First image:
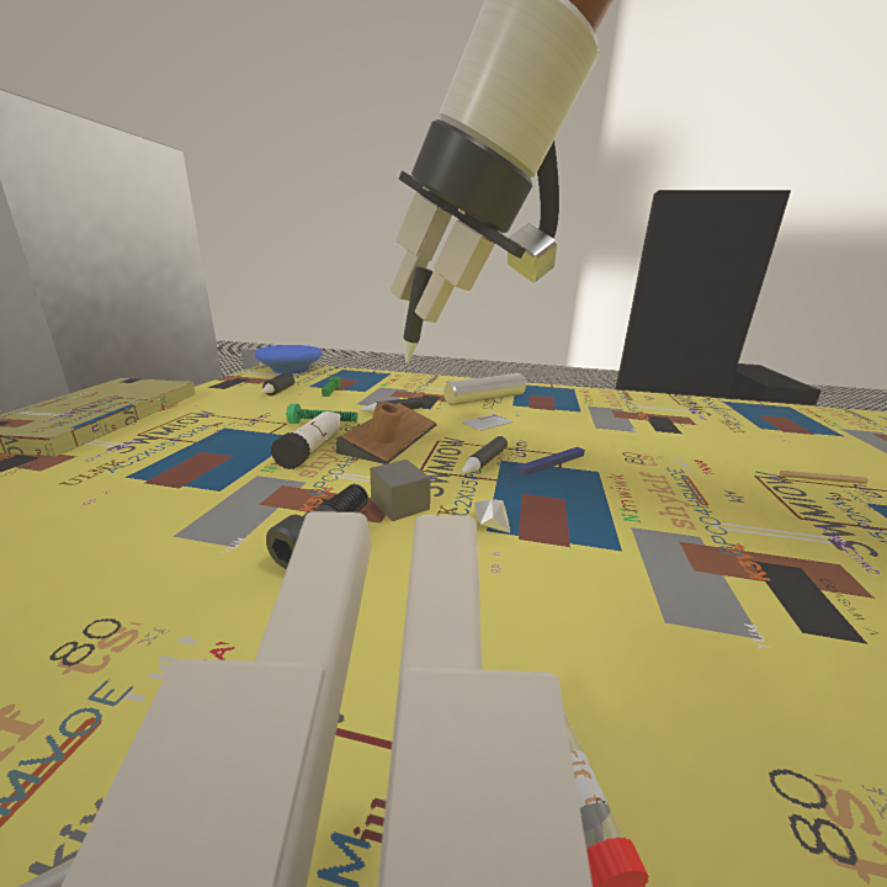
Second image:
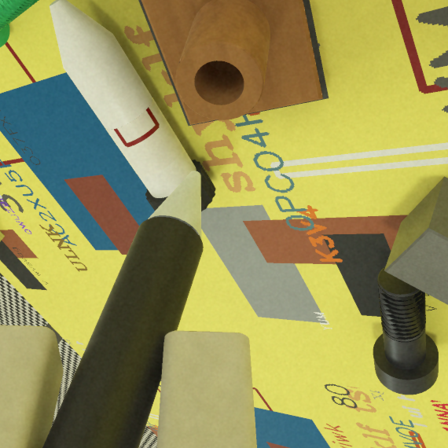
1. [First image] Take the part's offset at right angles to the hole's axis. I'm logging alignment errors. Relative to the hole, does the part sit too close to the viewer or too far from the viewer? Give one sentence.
It sits too far from the viewer.
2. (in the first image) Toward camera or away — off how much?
3 mm away from the camera.
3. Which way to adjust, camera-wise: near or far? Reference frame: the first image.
Near.
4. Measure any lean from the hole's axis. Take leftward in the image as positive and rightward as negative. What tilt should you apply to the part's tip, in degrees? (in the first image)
6.2°
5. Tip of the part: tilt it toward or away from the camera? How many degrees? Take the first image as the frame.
Away, 1.7°
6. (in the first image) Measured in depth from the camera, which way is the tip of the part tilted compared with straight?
Toward the camera
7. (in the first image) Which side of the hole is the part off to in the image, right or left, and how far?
Right, 2 mm
